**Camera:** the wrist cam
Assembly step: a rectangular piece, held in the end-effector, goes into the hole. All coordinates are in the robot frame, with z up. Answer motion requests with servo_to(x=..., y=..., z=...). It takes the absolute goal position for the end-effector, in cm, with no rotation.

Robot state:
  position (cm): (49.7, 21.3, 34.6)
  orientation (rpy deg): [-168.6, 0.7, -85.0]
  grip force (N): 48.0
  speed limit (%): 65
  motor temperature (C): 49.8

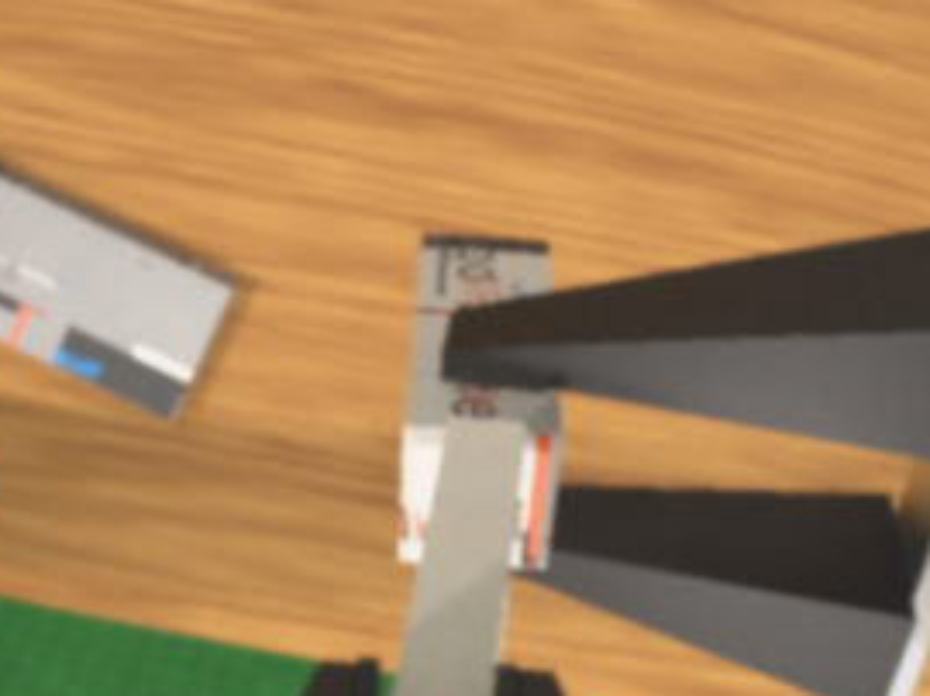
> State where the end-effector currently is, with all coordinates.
(49.7, 21.3, 34.6)
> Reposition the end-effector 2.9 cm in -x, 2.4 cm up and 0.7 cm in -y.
servo_to(x=46.8, y=20.6, z=37.0)
